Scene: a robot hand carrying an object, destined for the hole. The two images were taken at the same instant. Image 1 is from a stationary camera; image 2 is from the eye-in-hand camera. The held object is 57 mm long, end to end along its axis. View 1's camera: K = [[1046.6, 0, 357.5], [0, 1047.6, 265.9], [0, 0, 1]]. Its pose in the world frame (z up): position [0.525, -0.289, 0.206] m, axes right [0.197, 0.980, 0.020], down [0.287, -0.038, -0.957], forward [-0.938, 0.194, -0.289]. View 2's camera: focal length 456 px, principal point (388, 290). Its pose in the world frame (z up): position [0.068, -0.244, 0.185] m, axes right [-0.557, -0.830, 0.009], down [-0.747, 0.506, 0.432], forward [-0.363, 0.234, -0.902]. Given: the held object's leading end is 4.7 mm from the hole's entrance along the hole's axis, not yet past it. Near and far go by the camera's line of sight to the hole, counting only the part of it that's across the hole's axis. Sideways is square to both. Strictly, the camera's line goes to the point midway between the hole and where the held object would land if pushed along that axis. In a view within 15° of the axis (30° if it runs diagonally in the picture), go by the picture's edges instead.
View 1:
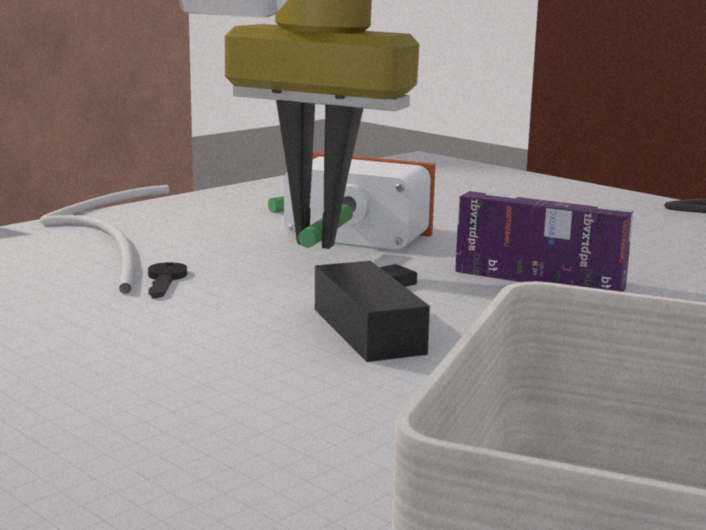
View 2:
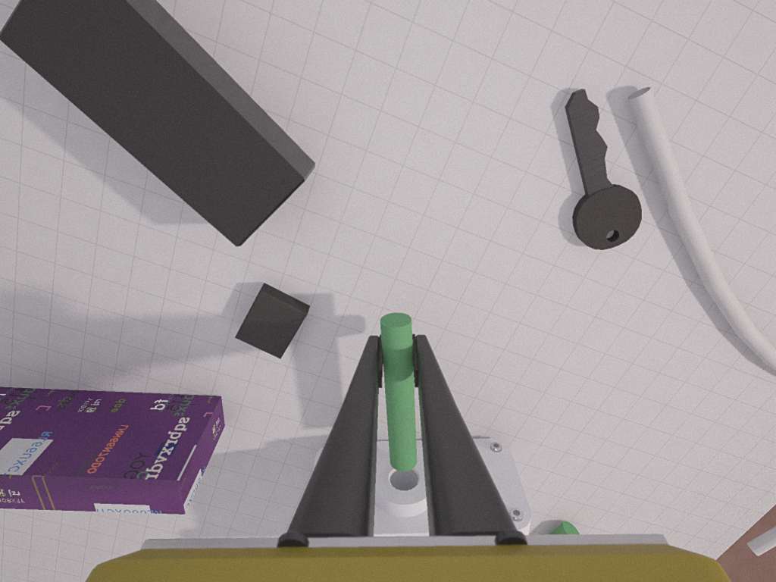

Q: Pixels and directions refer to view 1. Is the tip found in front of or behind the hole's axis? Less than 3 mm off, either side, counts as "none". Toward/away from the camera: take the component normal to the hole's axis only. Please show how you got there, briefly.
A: View 1: tip at (345, 212), hole at (348, 205)
View 2: tip at (403, 460), hole at (404, 477)
Let g be the gap along the axis, d the offset away from view 1's camera, and s the offset downward in view 1
s ≈ 2.7 mm
In view 1 it looks 3.6 mm out along the axis: 0.42 g + 0.91 d = 3.6
In view 2 it looks 5.6 mm out along the axis: 0.67 g + 0.43 d + 0.61 s = 5.6
Solving: g = 4.8 mm, d = 1.8 mm
Final answer: none
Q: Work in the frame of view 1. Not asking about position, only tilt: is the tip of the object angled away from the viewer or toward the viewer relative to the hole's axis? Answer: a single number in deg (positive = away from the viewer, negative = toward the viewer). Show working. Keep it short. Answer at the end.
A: Tip at (345, 212)
50 mm back along its center line: (312, 235)
If it were straight, that would be at (309, 233)
The difference has a component of 1.3 px toward the viewer
At about 1.7 px/mm, that's 1.3 / 1.7 = 0.8 mm
Its back end leans asin(0.8 / 50) = 1° that way, so its tip points away from the viewer
Final answer: 1
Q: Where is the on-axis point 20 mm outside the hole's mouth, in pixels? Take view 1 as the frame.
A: (334, 213)
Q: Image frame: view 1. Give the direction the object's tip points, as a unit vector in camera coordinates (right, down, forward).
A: [0.33, -0.28, 0.90]
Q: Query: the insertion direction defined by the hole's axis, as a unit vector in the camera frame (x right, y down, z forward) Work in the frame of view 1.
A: [0.36, -0.26, 0.90]
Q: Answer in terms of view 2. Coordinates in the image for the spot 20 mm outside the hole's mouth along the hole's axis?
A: (403, 434)
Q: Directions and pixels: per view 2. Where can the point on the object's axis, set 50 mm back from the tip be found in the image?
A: (396, 340)
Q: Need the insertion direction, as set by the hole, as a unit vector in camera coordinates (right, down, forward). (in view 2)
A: [0.03, 0.90, 0.43]
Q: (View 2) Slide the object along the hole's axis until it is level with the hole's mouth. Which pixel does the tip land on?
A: (403, 470)
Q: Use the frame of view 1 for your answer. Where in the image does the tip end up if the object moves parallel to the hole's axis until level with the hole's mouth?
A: (348, 211)
